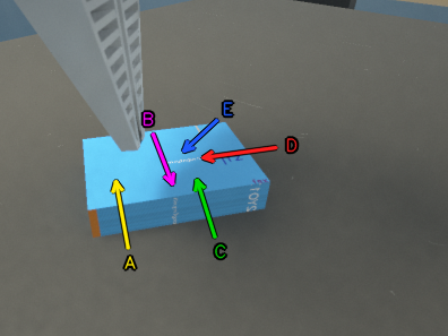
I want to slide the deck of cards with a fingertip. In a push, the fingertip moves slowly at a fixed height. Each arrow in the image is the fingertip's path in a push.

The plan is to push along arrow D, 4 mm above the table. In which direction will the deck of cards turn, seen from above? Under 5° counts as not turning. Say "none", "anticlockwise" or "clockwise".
anticlockwise

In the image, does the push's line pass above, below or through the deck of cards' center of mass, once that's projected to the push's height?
Above it

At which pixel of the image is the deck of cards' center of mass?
(168, 171)

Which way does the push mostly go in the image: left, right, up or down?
left

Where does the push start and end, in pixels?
From (275, 147) to (203, 157)
